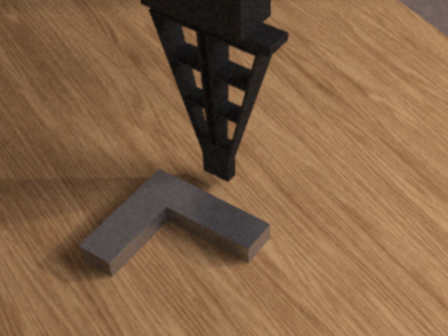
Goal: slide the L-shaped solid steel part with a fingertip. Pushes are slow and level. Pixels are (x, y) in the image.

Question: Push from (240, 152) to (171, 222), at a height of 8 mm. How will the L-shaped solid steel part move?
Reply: It slides along with almost no turn.
